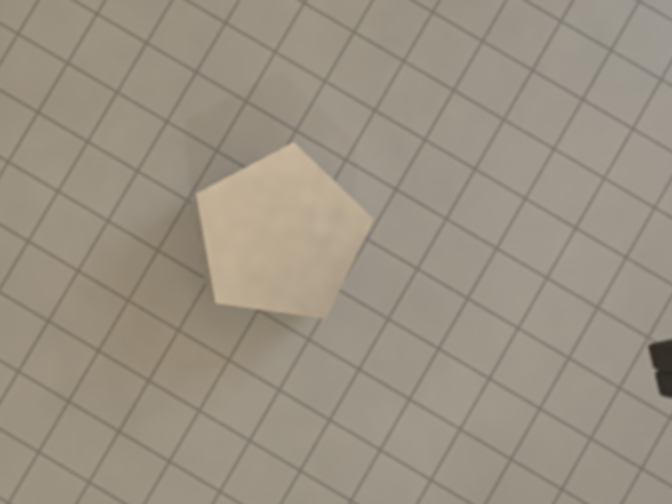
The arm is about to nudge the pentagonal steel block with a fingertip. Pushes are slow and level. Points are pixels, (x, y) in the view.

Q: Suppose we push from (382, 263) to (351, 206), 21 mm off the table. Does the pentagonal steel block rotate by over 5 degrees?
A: Yes.

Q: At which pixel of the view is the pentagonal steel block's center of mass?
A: (274, 237)
